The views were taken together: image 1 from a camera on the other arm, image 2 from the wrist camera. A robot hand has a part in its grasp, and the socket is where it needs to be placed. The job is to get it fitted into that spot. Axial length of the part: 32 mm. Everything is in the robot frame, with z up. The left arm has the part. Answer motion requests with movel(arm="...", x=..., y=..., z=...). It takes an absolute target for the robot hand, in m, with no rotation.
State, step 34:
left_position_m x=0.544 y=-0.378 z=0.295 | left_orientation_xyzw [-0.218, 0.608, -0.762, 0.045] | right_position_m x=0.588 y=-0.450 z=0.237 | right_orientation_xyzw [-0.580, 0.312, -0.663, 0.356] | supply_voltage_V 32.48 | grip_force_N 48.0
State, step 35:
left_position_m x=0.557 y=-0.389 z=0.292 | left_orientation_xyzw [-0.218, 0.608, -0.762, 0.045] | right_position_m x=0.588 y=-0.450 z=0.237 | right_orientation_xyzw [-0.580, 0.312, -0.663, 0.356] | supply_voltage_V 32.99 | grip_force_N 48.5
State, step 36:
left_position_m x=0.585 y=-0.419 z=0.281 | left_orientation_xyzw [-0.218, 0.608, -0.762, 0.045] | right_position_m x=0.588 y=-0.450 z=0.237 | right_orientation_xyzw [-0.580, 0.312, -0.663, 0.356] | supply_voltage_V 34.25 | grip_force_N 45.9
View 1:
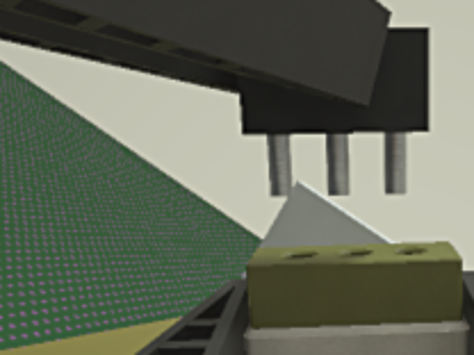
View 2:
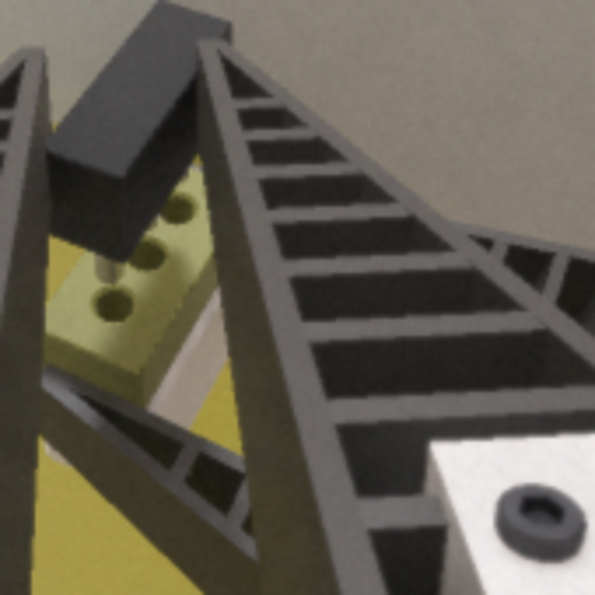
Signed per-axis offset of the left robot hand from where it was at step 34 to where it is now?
x=0.041 y=-0.041 z=-0.014
